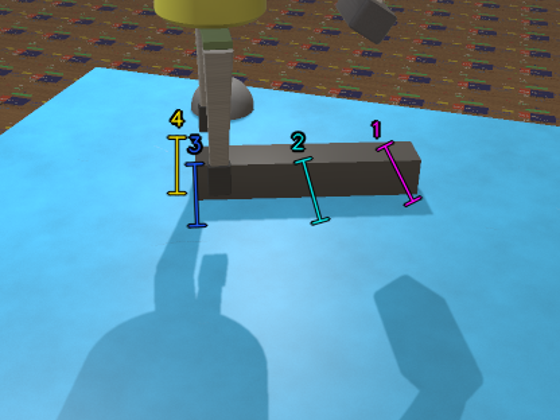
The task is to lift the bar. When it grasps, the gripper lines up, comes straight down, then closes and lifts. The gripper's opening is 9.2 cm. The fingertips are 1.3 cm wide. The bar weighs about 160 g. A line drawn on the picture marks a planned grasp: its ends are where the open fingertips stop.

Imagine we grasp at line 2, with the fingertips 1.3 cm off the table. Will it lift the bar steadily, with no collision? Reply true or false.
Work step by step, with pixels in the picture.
Open fingertips: (303, 160) and (320, 221)
Way in: clear.
The fingers overlap it by 1.8 cm from their tips.
Width at the pads: 3.3 cm
Once gripped, the pads press on it head-on.
Weight: about 160 g
Center of mass: (305, 170), 0.2 cm horizontally from the middle of where it's gripped
The pads can hold that.
Answer: true
